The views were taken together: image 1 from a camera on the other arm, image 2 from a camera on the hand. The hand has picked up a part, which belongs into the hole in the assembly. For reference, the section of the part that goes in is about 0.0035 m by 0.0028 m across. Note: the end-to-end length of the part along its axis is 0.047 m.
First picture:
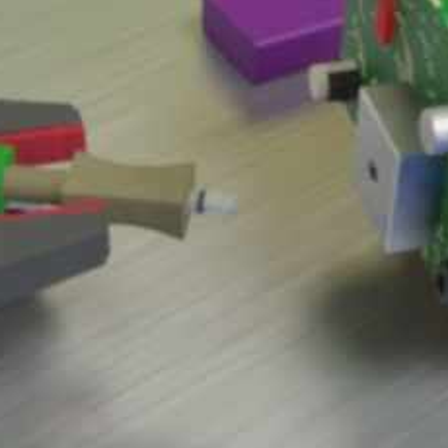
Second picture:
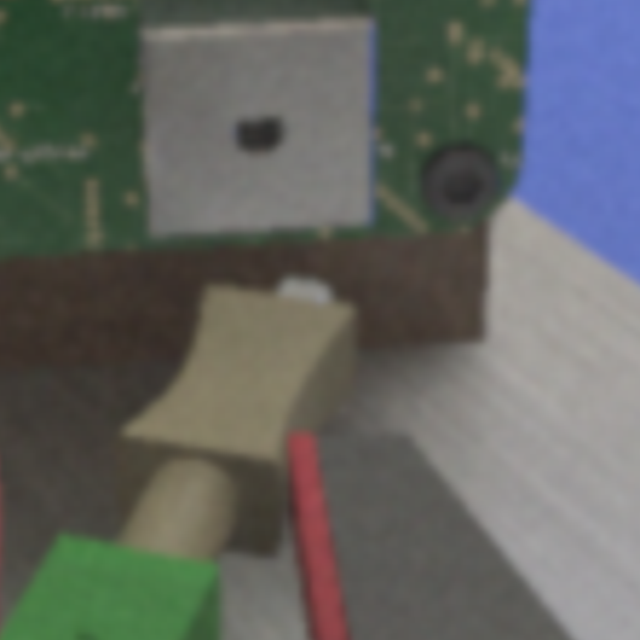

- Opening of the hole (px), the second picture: (260, 133)
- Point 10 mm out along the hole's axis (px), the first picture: (307, 179)
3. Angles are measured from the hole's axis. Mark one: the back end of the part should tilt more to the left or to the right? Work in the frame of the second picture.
right
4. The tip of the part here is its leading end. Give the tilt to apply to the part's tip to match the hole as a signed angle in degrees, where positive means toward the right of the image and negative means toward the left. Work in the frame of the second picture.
-21.0°
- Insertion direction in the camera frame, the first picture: [0.98, -0.15, 0.12]
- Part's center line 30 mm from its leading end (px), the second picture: (168, 549)
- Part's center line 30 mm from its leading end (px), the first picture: (36, 185)
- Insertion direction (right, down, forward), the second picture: [-0.04, -0.54, 0.84]
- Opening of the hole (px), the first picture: (372, 170)
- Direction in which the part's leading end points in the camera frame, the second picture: [0.32, -0.51, 0.80]
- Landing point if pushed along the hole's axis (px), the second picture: (279, 150)
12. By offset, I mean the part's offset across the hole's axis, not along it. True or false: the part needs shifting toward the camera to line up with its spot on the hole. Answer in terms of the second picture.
True
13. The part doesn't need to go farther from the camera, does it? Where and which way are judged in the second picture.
No, it doesn't.
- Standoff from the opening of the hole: 21.5 mm
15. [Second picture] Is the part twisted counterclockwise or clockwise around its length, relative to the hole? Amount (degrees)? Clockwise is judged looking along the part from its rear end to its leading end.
Hard to tell from this view: probably between 22.0° clockwise and 8.0° counterclockwise. A closer look or another angle would help.
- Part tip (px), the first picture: (234, 205)
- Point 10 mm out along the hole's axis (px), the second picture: (271, 195)
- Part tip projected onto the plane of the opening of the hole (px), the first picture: (374, 185)
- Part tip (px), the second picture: (306, 294)
